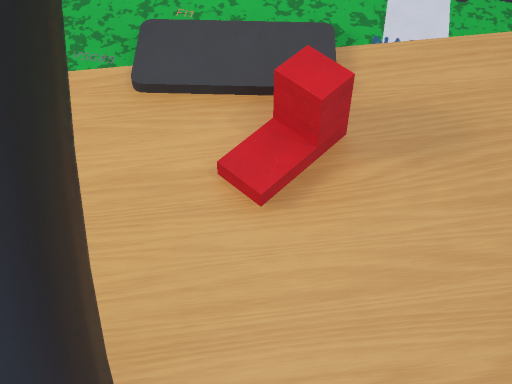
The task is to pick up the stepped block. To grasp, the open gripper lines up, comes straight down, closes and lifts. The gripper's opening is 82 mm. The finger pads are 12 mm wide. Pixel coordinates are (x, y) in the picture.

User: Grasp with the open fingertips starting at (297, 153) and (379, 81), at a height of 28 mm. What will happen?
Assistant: It's held firmly, and lifts cleanly.
